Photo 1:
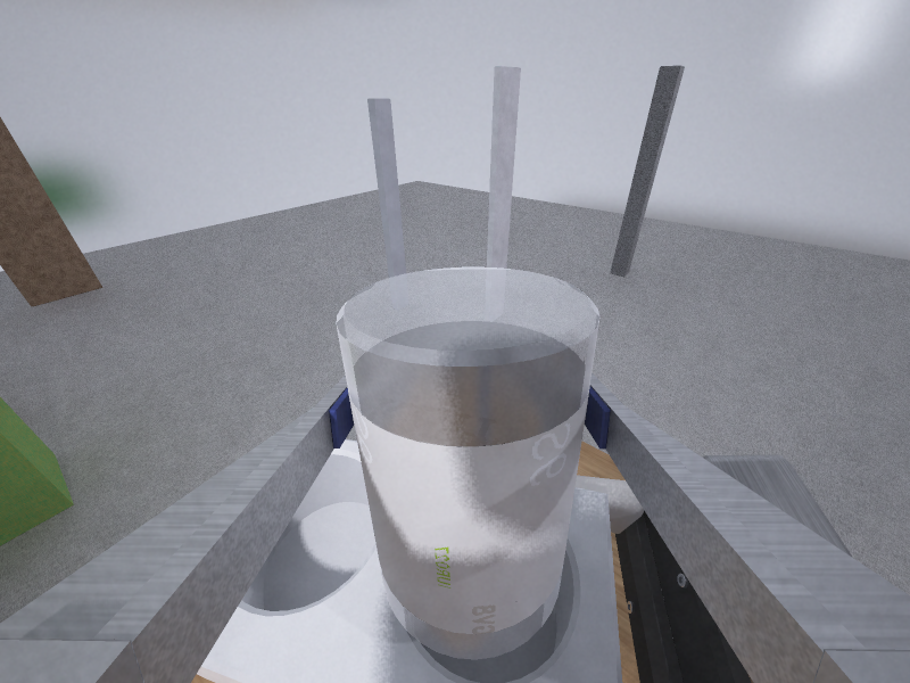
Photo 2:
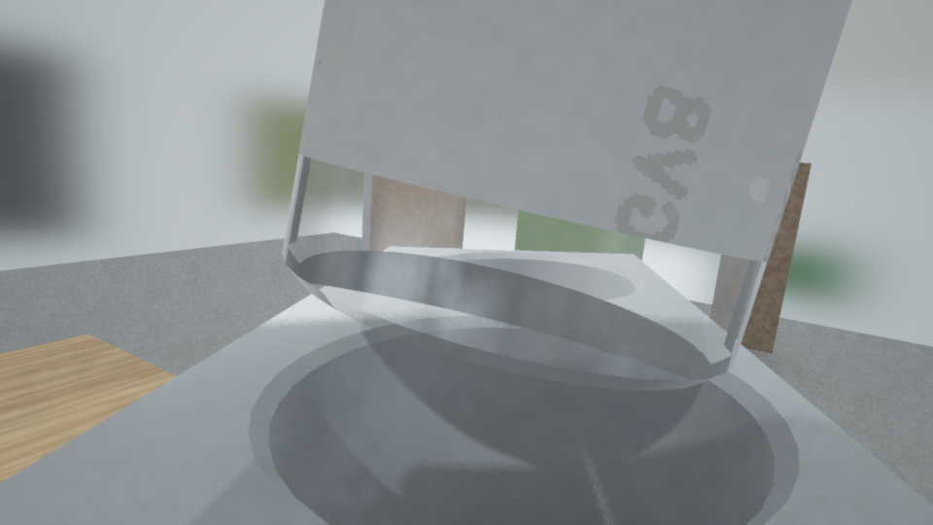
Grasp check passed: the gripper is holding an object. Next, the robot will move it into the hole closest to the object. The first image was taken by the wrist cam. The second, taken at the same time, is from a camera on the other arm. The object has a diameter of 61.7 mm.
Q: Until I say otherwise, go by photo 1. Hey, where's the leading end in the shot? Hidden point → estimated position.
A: (471, 555)
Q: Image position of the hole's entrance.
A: (486, 565)
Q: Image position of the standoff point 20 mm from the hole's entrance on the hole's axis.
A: (487, 541)
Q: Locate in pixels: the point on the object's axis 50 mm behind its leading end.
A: (469, 445)
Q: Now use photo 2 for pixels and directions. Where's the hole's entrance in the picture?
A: (512, 385)
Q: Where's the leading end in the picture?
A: (501, 300)
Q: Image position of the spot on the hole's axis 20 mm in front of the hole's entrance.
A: (516, 243)
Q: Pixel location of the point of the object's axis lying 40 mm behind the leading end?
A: (569, 17)
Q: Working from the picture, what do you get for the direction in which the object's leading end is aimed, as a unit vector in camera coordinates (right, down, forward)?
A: [-0.22, 0.96, 0.16]
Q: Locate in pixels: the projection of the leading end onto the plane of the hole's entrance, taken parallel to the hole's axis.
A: (499, 369)
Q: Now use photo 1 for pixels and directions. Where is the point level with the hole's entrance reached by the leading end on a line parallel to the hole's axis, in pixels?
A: (471, 567)
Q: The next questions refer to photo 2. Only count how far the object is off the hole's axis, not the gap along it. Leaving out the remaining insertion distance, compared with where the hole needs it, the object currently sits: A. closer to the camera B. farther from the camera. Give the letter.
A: B
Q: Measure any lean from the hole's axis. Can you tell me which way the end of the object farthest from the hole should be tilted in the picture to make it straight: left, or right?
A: Left
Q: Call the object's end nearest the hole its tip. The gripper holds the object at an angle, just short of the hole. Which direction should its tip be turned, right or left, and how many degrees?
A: Right, 12 degrees
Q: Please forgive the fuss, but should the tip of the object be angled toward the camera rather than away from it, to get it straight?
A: No
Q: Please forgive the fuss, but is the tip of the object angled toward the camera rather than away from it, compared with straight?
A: Yes
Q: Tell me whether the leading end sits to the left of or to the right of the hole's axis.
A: left
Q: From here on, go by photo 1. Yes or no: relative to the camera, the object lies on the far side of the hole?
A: No
